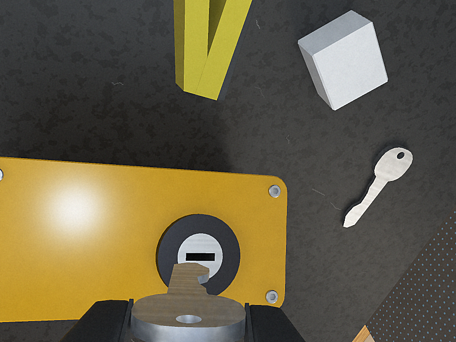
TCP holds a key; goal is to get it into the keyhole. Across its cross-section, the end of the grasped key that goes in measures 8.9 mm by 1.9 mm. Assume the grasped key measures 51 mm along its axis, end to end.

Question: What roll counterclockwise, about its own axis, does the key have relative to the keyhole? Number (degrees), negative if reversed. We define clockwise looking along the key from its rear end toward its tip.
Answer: 0

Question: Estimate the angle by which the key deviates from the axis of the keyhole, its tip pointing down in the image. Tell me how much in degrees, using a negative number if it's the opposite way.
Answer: -4

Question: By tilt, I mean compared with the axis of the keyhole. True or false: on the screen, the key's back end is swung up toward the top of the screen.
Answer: False

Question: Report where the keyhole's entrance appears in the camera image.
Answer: [200, 256]

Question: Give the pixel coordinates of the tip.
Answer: [191, 266]

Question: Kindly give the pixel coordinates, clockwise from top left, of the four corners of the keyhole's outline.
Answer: [186, 252], [214, 253], [214, 260], [185, 260]

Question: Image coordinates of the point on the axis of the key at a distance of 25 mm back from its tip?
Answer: [190, 290]

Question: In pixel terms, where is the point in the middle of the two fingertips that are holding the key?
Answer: [189, 311]

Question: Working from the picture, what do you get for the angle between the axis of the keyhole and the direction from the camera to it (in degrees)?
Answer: 16

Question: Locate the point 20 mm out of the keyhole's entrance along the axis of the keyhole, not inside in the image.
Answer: [219, 264]

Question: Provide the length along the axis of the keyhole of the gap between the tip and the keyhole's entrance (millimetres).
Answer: 24

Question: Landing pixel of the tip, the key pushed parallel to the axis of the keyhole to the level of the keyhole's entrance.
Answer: [172, 256]

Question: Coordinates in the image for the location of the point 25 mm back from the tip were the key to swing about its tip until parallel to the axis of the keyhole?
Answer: [221, 280]
